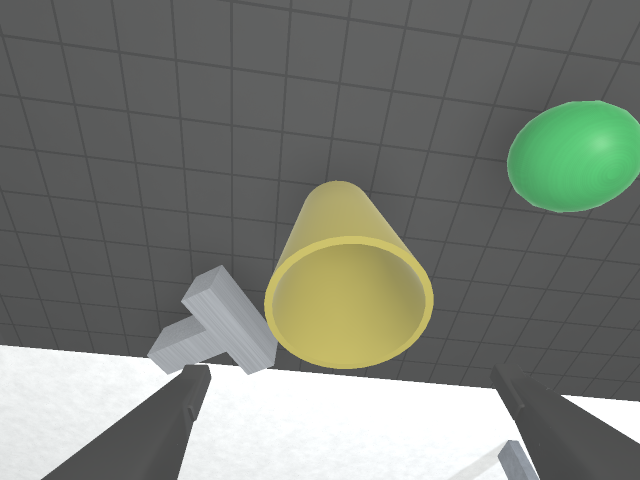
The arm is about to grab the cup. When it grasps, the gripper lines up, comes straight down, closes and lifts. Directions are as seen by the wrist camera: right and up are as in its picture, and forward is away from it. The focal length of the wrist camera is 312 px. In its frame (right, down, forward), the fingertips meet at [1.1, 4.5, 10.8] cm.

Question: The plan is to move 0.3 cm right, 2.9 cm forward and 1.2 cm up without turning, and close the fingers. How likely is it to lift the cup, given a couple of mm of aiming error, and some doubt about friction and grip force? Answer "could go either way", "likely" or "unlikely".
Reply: unlikely

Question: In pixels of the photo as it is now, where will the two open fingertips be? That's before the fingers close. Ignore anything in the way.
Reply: [241, 316] and [462, 316]

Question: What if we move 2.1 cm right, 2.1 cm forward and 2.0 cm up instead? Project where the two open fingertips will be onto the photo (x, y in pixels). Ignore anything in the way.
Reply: [279, 301] and [513, 300]

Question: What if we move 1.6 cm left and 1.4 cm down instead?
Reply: [164, 412] and [444, 412]

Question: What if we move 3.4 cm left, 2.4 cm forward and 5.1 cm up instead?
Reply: [149, 226] and [378, 225]

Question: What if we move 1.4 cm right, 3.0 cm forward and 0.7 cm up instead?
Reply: [266, 327] and [485, 327]

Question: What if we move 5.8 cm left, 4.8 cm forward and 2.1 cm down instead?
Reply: [129, 372] and [323, 371]

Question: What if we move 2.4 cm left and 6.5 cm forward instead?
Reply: [208, 322] and [382, 321]

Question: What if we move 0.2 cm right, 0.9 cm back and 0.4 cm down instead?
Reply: [208, 394] and [512, 394]

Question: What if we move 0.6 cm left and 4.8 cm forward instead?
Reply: [231, 330] and [425, 329]
